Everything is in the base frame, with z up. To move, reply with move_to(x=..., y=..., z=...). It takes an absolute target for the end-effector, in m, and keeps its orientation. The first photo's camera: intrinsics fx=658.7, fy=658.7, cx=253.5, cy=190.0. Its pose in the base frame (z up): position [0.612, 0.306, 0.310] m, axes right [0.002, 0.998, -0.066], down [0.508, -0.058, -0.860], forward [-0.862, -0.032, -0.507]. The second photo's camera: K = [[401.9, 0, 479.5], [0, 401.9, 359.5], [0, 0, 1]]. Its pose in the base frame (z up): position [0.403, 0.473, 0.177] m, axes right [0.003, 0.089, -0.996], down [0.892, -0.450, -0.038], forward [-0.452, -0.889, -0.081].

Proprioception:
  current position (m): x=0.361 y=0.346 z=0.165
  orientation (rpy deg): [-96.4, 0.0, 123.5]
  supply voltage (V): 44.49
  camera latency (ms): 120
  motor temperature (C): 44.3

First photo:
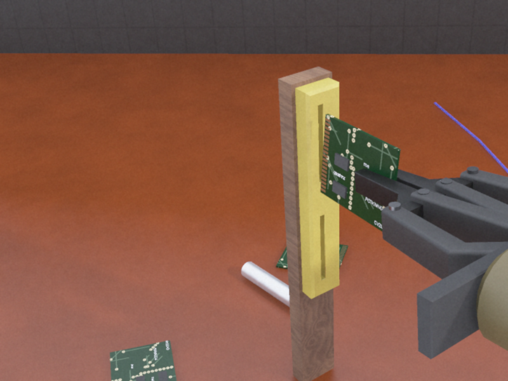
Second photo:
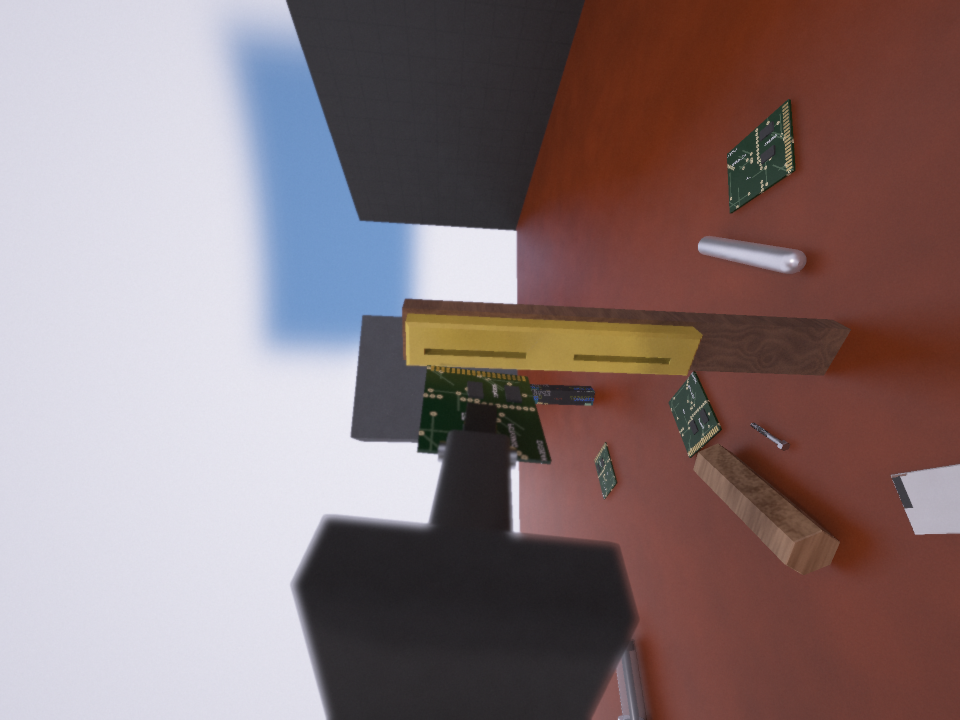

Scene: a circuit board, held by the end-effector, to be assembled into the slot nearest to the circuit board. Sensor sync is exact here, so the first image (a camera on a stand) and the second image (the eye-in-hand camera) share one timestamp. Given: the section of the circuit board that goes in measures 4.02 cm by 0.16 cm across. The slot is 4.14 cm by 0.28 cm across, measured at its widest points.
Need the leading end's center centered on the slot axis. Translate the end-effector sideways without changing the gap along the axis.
move_to(x=0.359, y=0.350, z=0.166)
